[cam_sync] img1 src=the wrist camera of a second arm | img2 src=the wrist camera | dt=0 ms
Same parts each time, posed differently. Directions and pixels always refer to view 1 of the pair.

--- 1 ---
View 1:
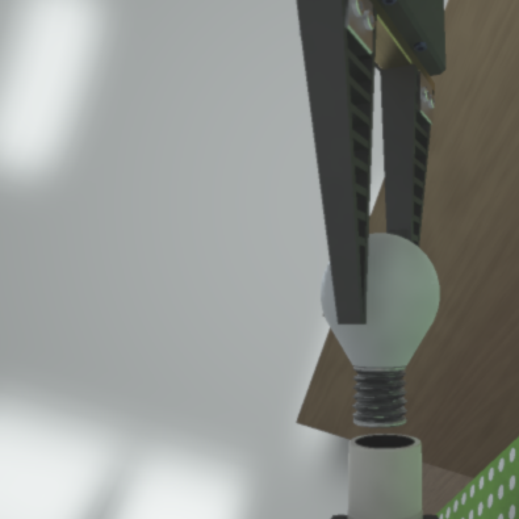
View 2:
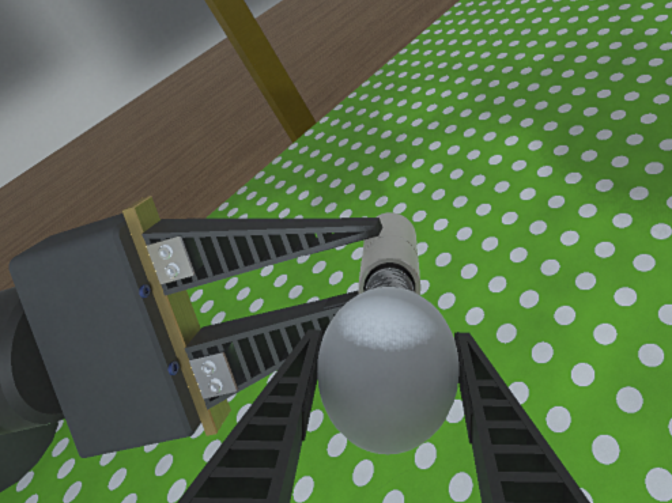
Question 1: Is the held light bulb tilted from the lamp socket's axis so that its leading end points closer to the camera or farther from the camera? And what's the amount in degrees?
0 degrees
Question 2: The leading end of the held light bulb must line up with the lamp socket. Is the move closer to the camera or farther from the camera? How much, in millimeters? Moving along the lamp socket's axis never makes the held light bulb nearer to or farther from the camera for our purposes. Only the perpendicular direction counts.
0.6 mm closer
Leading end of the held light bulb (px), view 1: [379, 422]
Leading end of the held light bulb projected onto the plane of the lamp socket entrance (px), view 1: [379, 440]
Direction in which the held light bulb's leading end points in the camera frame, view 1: [0.00, 0.98, -0.20]

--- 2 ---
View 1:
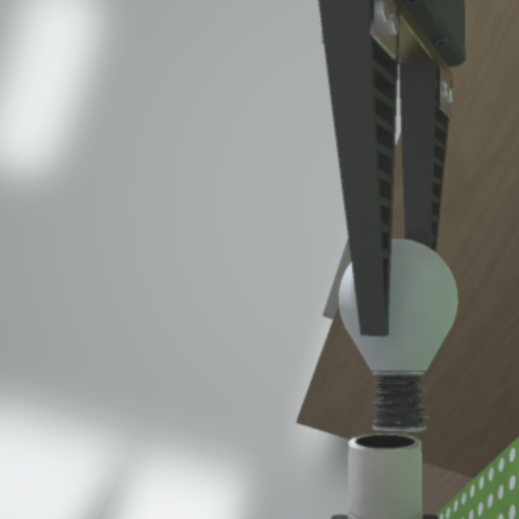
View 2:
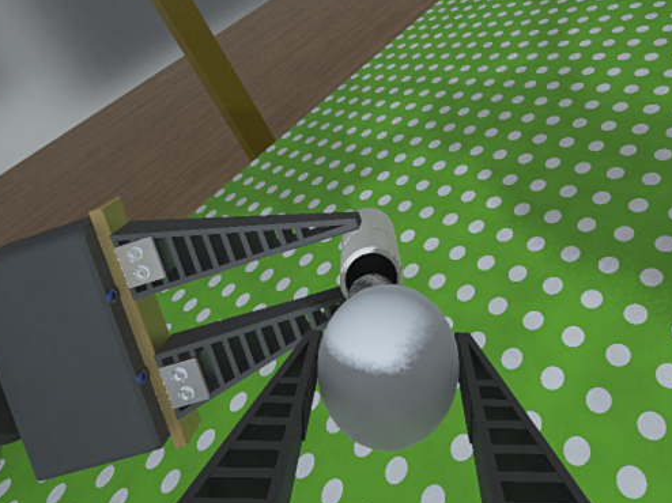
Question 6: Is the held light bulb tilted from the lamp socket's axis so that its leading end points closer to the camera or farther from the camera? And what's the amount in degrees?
5 degrees closer
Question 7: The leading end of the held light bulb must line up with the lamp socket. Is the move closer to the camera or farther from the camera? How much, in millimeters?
1.6 mm farther
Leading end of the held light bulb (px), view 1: [399, 429]
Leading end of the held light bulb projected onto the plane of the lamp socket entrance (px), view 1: [399, 442]
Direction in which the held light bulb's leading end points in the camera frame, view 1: [0.00, 0.96, -0.29]
